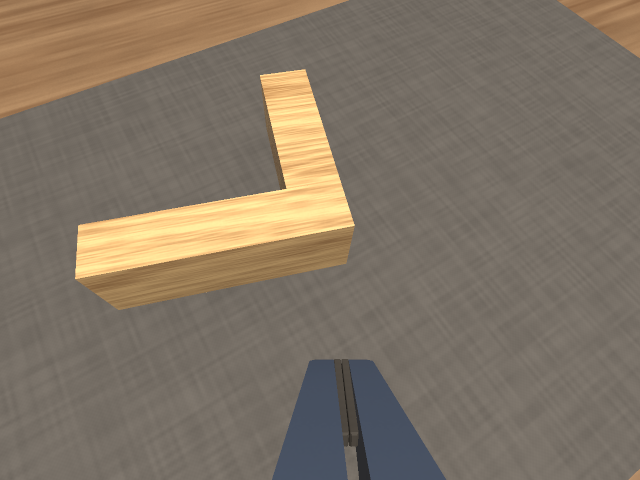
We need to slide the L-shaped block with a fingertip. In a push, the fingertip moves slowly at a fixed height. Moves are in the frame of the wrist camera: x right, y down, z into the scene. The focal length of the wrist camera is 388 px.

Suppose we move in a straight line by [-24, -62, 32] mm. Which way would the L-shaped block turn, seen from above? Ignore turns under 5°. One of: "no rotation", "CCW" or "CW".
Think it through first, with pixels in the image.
The push goes from [340, 364] to [271, 172].
In the image, it goes mostly up.
The center of mass is at [257, 204]. Projected to the push's height, it's at [258, 208].
The push's line passes right of the center of mass.
Pushing up, right of the center of mass, turns it counterclockwise.
Answer: CCW

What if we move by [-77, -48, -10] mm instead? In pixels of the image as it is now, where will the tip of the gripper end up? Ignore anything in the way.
[60, 198]

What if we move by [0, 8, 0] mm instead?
[340, 390]

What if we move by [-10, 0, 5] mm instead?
[308, 358]
